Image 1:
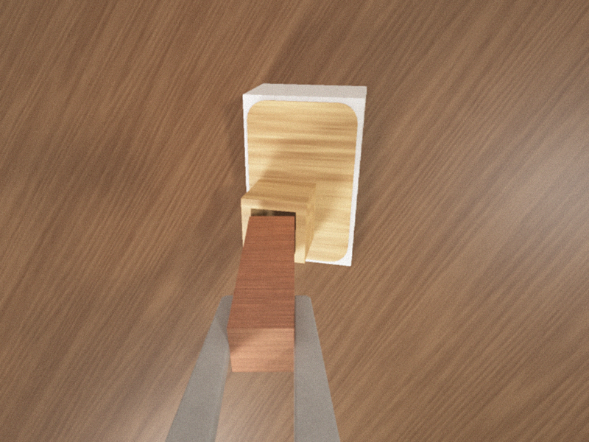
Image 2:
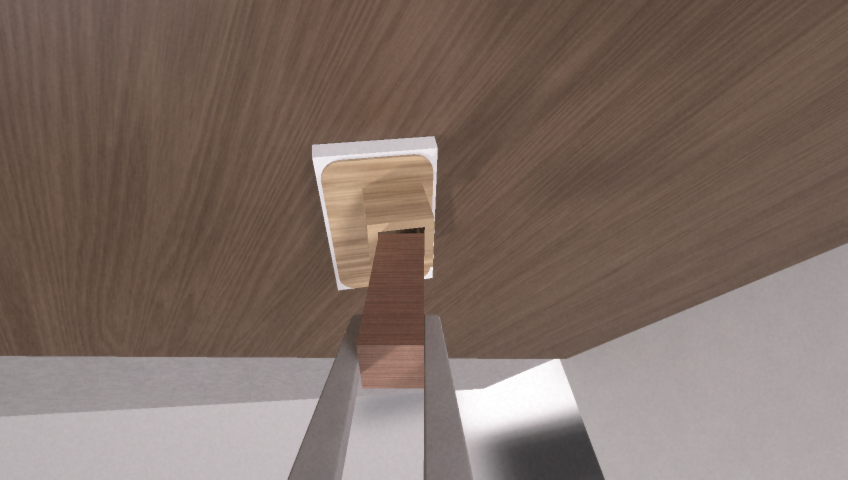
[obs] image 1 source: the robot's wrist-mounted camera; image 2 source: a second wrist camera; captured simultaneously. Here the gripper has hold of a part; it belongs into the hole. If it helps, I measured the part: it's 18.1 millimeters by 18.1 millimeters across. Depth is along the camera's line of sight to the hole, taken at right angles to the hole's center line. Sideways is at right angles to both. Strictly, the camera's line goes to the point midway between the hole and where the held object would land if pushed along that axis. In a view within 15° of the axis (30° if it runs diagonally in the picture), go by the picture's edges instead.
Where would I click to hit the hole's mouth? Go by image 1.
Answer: (273, 231)
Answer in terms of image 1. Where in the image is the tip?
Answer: (272, 234)
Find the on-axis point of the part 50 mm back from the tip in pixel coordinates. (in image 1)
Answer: (264, 327)
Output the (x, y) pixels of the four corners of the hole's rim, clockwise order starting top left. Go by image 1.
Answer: (250, 208), (296, 212), (295, 254), (252, 249)
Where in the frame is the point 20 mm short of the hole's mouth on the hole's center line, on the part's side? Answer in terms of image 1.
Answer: (260, 253)
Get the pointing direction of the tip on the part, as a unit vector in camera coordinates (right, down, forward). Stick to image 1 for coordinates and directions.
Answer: [0.00, -0.52, 0.85]
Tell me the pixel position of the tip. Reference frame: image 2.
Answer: (402, 252)
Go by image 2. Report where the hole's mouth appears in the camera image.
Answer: (402, 247)
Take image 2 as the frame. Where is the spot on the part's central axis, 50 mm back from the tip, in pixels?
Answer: (393, 343)
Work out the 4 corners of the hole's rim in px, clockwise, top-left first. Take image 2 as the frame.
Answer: (377, 232), (424, 227), (424, 261), (380, 266)
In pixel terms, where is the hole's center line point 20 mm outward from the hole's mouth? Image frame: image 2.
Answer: (409, 281)
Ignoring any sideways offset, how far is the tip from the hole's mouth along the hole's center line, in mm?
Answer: 3.2 mm
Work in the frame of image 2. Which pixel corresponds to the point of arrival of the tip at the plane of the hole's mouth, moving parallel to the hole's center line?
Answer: (400, 247)
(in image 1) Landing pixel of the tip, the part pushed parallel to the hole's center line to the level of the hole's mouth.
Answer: (274, 231)
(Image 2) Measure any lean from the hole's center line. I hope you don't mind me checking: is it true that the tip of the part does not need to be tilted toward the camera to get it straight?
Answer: No
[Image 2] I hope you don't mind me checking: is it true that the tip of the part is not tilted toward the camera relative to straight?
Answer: Yes
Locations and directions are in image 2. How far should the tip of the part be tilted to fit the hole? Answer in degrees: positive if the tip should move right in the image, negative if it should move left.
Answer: -10°
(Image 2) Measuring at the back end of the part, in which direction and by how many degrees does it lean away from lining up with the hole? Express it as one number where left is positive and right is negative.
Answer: +10°
